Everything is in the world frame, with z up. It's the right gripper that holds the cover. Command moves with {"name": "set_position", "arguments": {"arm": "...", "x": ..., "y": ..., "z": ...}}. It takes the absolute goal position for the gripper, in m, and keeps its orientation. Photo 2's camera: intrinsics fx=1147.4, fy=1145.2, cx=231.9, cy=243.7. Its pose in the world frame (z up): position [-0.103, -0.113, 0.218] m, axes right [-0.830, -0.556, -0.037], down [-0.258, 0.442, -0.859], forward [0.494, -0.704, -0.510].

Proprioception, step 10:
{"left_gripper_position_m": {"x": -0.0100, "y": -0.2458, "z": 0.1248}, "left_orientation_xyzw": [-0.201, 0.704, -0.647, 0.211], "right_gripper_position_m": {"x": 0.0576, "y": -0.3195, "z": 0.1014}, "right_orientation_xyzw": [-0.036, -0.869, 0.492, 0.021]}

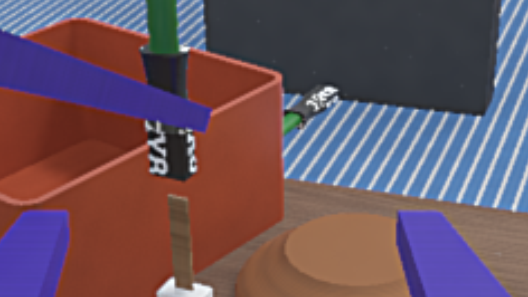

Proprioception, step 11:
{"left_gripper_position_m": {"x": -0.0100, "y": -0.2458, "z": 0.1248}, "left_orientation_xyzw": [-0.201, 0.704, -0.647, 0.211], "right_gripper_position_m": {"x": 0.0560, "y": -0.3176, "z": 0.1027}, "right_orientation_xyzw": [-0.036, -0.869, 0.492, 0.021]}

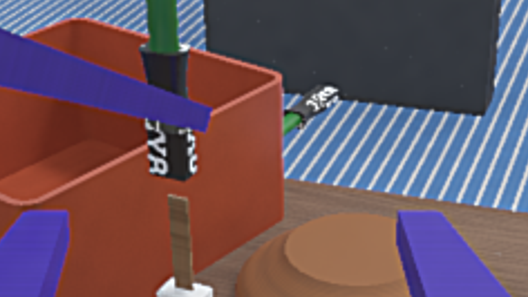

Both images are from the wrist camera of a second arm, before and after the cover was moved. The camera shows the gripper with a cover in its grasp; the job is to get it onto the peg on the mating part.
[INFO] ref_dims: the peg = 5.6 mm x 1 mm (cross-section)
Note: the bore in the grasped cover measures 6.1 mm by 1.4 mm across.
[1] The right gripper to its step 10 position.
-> {"name": "set_position", "arguments": {"arm": "right", "x": 0.0576, "y": -0.3195, "z": 0.1014}}
